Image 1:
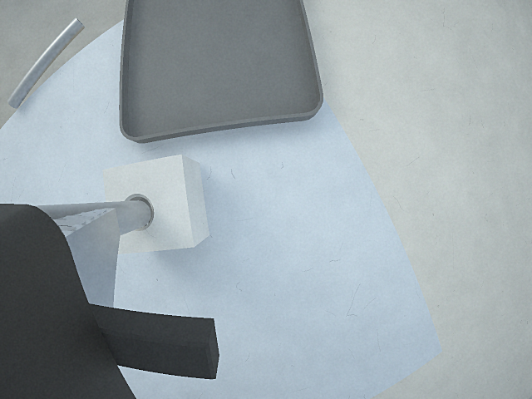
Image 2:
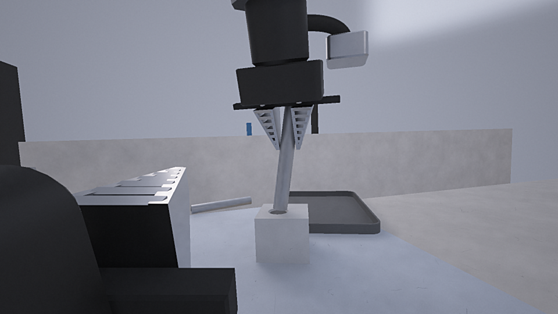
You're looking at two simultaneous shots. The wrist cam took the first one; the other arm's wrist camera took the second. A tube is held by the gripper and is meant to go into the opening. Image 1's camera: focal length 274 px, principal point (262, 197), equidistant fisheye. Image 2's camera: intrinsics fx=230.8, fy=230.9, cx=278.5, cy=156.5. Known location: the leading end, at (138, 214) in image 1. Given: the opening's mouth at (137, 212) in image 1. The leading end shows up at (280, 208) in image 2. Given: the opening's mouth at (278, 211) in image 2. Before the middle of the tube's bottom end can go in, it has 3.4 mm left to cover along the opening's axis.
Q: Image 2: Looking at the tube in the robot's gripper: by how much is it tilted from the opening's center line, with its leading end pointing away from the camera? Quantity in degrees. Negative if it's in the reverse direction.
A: 1.6

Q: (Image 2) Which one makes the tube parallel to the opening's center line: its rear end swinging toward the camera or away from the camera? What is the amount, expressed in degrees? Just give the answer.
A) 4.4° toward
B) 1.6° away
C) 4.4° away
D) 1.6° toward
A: B

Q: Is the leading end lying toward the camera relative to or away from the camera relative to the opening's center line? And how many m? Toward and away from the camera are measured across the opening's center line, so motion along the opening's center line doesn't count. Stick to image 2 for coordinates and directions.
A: Toward, 0.001 m

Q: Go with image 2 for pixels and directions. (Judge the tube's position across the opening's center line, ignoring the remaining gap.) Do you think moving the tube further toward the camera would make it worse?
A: Yes

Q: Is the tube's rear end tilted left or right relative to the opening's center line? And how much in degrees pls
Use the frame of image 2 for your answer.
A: Right, 8.4°

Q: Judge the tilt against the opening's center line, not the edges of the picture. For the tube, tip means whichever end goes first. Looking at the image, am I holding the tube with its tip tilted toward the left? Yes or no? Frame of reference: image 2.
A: Yes
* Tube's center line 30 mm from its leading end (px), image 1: (120, 218)
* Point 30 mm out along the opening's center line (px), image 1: (111, 216)
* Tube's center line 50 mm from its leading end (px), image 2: (285, 162)
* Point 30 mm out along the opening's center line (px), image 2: (277, 183)
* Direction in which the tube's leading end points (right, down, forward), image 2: [-0.11, 0.99, 0.10]
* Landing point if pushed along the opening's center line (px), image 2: (280, 211)
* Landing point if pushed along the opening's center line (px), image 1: (140, 213)
